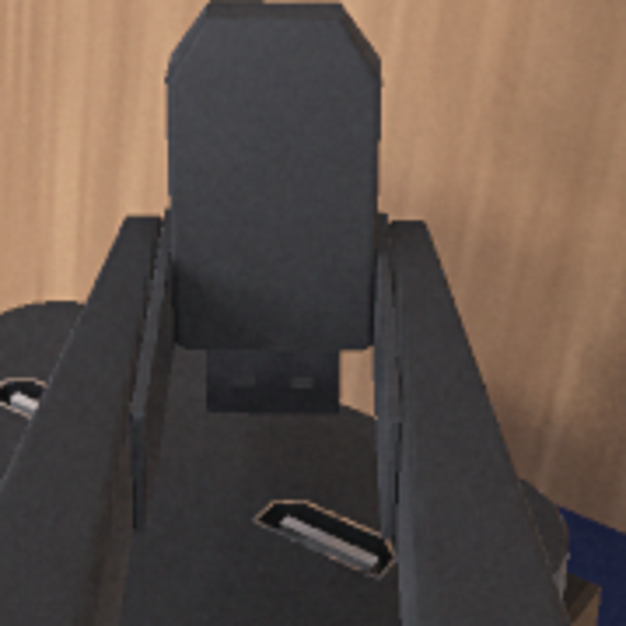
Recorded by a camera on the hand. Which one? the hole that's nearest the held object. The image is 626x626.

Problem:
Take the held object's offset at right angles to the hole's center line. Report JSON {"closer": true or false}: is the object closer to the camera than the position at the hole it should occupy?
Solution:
{"closer": false}
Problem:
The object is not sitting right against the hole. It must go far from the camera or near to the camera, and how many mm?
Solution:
Near to the camera, by 11.3 mm.
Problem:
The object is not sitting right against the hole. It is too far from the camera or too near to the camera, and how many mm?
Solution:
Too far from the camera, by 11.3 mm.
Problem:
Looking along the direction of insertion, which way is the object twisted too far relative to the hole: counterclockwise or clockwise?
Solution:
counterclockwise
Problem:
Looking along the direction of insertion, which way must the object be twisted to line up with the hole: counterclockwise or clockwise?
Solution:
clockwise
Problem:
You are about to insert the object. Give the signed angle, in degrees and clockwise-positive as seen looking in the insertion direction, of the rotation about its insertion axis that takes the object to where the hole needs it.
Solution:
+33°
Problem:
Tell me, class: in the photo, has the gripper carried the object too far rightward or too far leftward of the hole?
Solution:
It has carried it too far leftward.
